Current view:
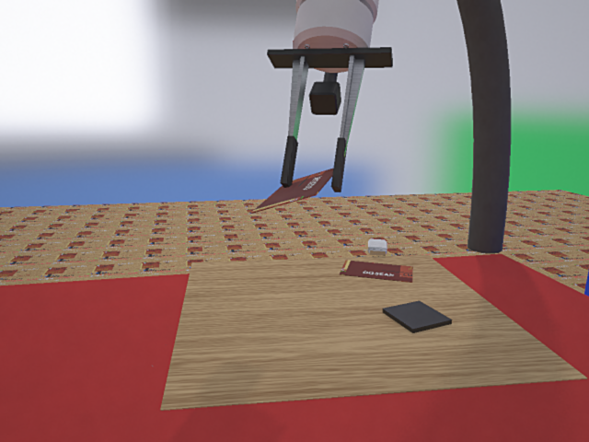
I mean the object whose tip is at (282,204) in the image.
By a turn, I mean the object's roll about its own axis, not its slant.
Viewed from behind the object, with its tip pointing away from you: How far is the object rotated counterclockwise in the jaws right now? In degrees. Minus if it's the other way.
-20

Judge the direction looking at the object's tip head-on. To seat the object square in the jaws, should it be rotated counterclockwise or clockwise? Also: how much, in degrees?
Clockwise, 20 degrees

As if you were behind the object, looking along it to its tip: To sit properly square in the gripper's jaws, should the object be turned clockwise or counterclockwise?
Counterclockwise

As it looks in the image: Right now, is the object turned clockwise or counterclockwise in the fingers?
Counterclockwise
